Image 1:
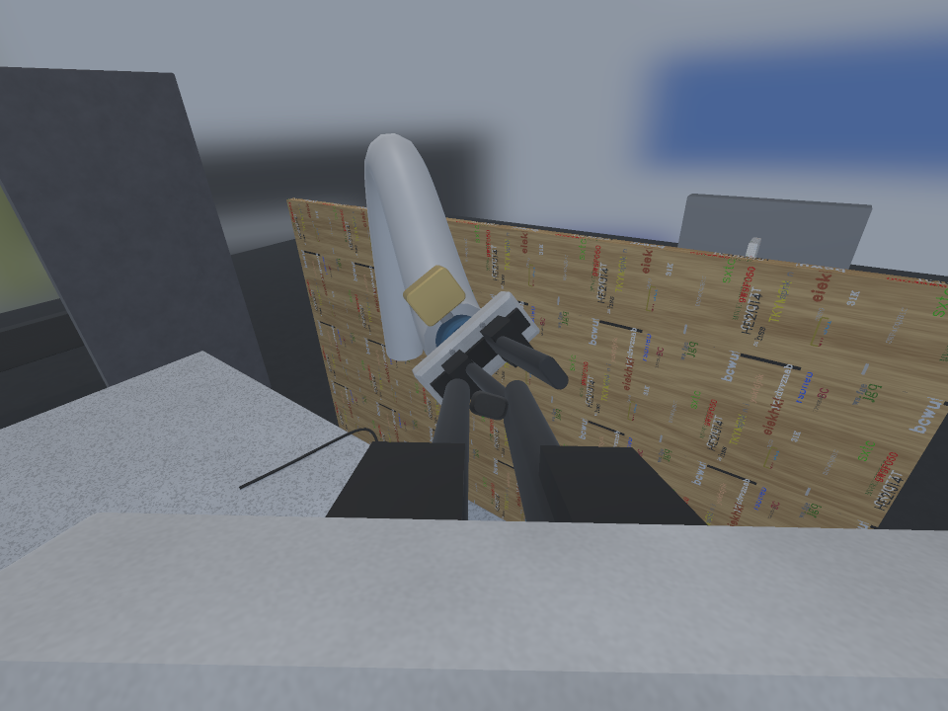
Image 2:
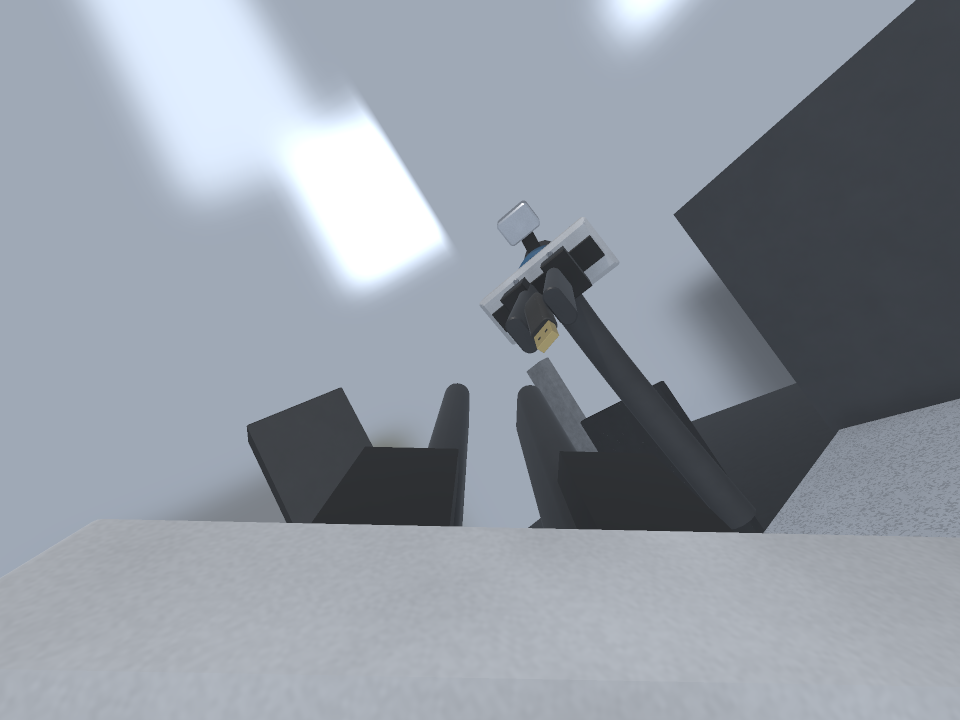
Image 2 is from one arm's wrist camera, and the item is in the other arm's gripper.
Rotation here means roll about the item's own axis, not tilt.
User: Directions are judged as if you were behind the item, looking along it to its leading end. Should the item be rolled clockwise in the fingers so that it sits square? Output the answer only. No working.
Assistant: no
